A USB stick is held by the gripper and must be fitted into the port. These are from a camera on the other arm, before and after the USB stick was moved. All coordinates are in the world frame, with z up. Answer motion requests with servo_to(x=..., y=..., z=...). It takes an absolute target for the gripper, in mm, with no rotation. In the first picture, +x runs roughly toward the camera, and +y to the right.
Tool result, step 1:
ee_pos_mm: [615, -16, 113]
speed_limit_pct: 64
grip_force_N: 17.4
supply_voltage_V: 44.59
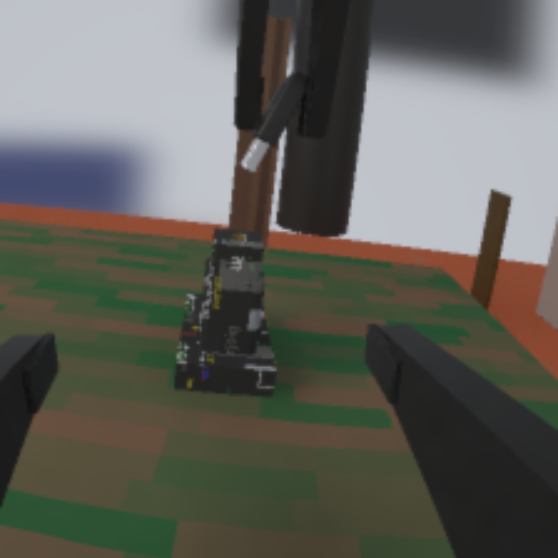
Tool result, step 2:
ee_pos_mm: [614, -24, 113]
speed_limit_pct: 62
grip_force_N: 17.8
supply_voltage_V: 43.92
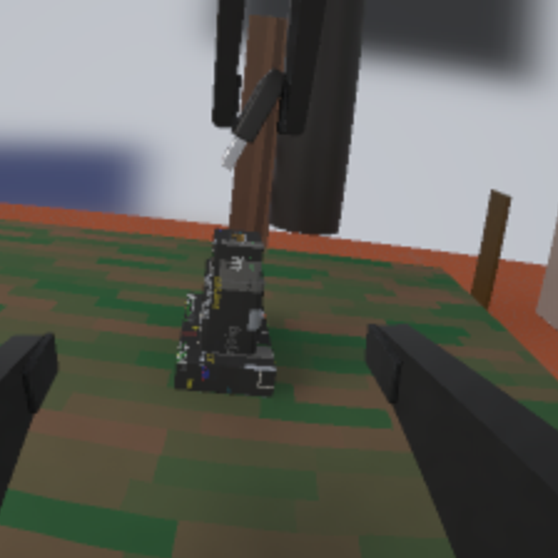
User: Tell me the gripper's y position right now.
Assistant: -24

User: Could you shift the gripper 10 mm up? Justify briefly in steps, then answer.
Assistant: Now at [614, -24, 113]
Move by [0, 0, 10]
x: 614 + 0 = 614
y: -24 + 0 = -24
z: 113 + 10 = 123
Answer: servo_to(x=614, y=-24, z=123)

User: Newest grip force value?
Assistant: 17.8 N

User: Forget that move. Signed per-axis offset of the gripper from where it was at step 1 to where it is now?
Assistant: [-1, -8, 0]
